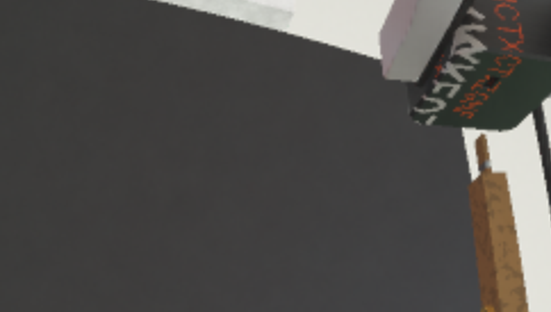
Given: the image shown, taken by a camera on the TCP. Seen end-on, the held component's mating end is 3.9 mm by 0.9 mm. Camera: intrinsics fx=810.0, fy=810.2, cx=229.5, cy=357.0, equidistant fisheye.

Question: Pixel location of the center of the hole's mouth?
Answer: (490, 82)

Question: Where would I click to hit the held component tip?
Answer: (479, 137)

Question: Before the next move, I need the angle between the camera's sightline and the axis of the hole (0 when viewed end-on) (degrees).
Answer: 63.2°

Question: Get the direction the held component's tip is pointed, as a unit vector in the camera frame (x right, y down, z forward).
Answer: [-0.07, -0.99, 0.14]

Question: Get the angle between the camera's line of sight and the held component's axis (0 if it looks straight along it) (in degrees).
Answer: 68.6°

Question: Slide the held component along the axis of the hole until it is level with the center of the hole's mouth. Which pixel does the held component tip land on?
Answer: (476, 104)

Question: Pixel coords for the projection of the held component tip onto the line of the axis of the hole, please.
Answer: (495, 117)

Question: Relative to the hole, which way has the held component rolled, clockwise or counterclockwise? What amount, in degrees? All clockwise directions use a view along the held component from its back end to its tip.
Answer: Can't tell exactly from this view: somewhere between 22.0° clockwise and 30.0° counterclockwise. I'd look again from closer, or from another side.

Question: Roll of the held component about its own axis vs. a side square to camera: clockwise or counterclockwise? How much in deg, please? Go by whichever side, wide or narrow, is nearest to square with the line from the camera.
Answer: Unclear from this view: probably between 32.0° clockwise and 19.0° counterclockwise. A closer look or another angle would help.

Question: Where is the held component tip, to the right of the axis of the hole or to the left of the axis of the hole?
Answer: Left

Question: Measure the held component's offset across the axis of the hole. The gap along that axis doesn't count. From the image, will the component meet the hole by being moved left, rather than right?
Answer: No

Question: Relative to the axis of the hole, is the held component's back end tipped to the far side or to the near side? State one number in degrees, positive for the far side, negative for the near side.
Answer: 1.7

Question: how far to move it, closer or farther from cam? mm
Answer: closer, 8.4 mm

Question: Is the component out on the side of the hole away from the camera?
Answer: Yes

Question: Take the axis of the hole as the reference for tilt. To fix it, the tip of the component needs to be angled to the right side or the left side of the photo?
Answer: It needs to be angled to the right side.

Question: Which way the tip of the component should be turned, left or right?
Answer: It should be turned to the right.
